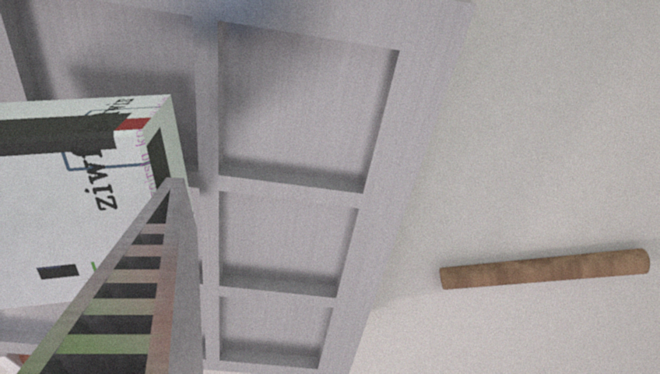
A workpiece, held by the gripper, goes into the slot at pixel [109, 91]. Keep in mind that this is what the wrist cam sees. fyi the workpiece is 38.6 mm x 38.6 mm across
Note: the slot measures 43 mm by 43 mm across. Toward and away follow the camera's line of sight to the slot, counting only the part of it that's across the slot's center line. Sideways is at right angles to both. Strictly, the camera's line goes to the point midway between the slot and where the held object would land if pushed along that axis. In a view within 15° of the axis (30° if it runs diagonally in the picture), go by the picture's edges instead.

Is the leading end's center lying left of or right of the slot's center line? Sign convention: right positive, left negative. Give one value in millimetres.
12.9
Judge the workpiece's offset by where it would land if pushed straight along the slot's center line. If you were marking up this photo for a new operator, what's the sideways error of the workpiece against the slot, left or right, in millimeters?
Right, 12.9 mm
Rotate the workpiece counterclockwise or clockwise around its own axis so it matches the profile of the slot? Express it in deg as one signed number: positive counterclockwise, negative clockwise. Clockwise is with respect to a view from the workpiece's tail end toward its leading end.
-9
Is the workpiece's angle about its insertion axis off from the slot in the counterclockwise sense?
Yes.
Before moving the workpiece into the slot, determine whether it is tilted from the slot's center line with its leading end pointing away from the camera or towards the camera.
Away
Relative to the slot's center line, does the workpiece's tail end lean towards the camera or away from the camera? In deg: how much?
Towards, 13 degrees
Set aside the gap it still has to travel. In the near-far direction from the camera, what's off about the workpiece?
It's too far from the camera.
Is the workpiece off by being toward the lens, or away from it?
Away from the lens, 14.3 mm.
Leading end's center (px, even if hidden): [109, 169]
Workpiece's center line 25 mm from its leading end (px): [70, 217]
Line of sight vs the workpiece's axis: 30 degrees
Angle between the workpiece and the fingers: 13 degrees
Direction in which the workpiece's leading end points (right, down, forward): [-0.16, -0.44, 0.88]
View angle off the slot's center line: 35 degrees
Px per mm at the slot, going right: 4.5
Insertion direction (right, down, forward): [0.00, -0.58, 0.82]
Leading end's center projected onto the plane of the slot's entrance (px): [121, 155]
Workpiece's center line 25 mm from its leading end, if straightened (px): [56, 232]
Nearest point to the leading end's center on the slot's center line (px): [96, 102]
